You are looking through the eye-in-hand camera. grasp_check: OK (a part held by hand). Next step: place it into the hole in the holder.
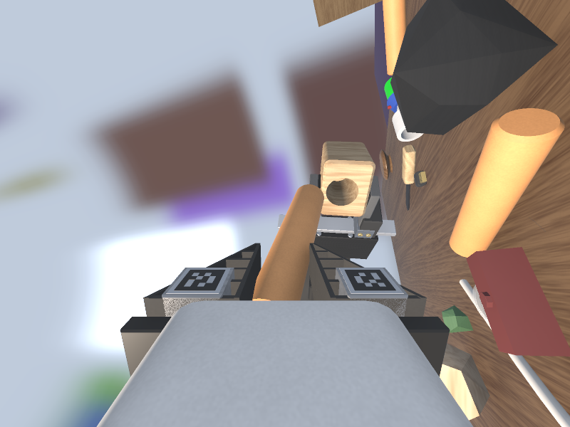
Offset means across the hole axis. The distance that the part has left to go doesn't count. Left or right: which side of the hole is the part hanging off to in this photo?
left

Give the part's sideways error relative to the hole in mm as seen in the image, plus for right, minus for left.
-24.9 mm

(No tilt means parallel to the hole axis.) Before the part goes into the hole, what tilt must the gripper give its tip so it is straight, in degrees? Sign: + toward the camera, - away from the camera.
+2°

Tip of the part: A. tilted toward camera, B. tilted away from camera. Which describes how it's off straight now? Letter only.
B

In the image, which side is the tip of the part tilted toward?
Right

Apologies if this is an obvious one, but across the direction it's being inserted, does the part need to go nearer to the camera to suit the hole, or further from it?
further

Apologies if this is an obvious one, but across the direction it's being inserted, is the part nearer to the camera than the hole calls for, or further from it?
nearer

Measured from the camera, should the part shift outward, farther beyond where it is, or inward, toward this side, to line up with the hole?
Outward
